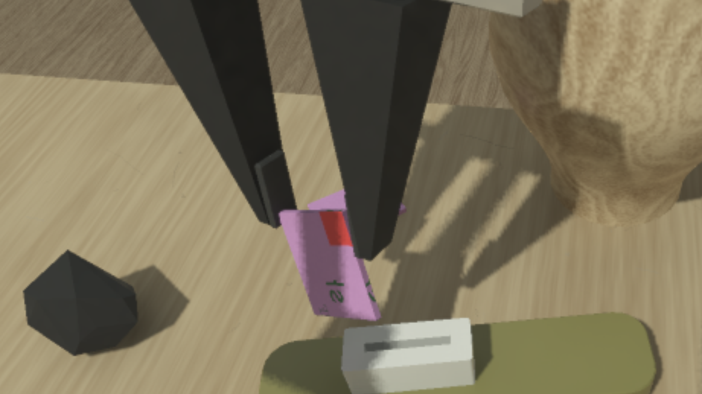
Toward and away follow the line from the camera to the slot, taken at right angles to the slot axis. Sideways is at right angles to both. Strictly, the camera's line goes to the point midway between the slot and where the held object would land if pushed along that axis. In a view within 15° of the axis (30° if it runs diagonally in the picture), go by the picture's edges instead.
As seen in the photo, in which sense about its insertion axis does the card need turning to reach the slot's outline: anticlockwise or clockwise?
anticlockwise
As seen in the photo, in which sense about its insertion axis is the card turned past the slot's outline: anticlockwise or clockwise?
clockwise
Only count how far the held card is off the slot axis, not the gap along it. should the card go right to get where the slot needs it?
yes
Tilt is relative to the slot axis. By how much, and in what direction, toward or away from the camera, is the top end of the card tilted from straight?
29° away from the camera
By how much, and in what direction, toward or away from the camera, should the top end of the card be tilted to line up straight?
29° toward the camera
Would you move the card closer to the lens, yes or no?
Yes
